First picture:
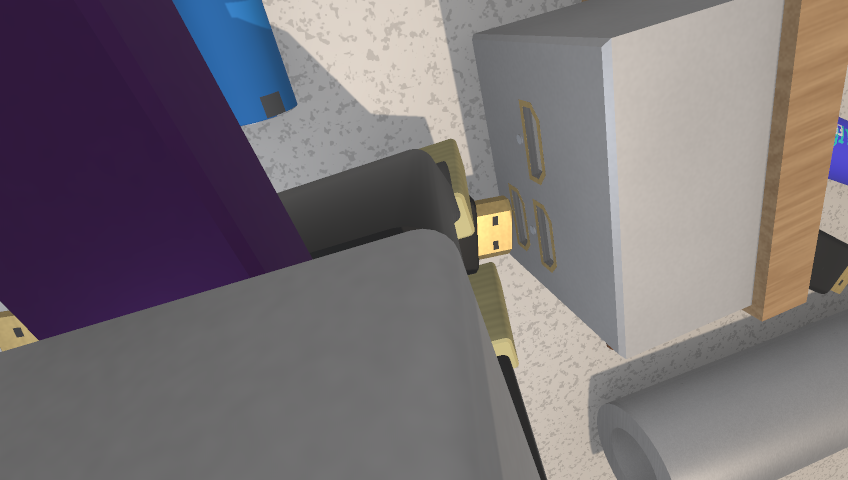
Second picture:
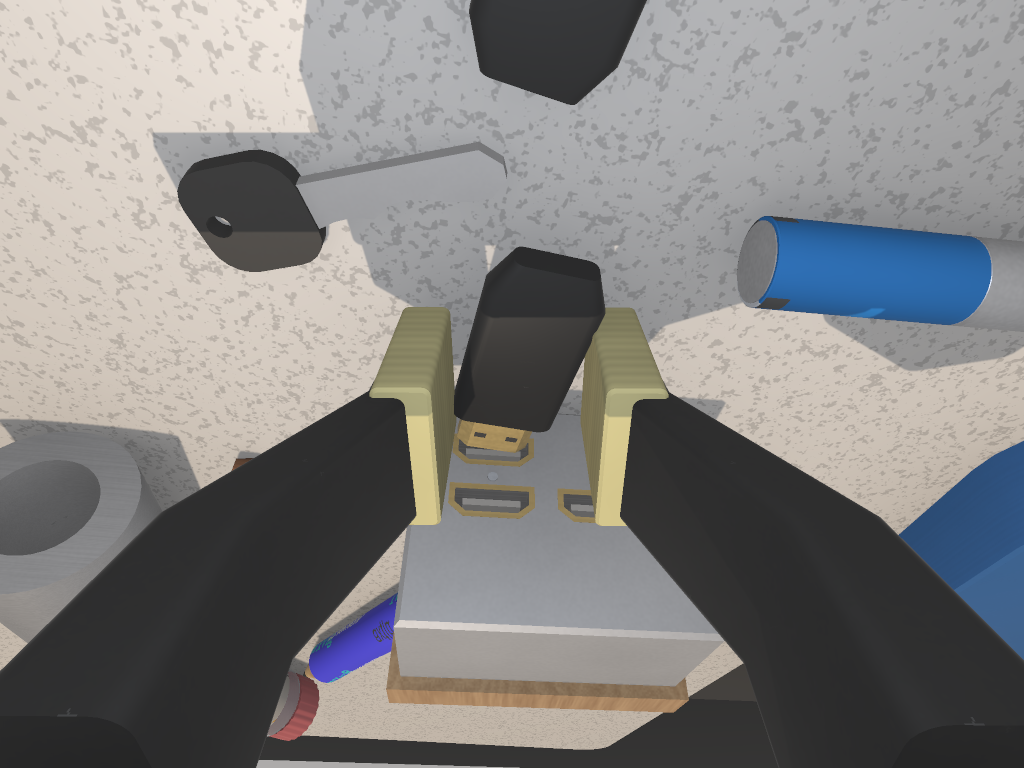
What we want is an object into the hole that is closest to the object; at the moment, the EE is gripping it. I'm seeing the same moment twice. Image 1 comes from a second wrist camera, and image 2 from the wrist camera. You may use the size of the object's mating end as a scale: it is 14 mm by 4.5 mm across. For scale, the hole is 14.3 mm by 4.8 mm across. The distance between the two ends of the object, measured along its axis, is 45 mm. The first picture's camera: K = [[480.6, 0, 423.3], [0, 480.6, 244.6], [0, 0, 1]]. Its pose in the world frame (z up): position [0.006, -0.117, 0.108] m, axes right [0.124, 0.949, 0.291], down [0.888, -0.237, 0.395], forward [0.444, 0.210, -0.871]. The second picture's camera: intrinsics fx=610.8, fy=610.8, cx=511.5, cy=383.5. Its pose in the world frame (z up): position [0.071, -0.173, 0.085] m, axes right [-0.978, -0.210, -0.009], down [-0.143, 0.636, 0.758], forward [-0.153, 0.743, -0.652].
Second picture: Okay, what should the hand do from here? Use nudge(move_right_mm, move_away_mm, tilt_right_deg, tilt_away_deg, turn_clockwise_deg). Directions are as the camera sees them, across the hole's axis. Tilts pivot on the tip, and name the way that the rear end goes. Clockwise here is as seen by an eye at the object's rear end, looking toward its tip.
nudge(0.7, -0.1, -8, -2, 0)
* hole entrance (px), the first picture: (520, 219)
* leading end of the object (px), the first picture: (508, 226)
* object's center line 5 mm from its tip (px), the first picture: (488, 230)
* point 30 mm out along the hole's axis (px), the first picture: (400, 263)
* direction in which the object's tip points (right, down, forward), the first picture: [0.96, -0.19, 0.20]
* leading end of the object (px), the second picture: (491, 441)
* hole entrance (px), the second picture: (493, 450)
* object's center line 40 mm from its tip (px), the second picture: (548, 288)
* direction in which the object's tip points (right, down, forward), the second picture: [-0.24, 0.65, 0.72]
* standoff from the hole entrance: 3 mm
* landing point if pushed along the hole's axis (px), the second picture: (490, 449)
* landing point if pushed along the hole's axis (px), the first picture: (520, 221)
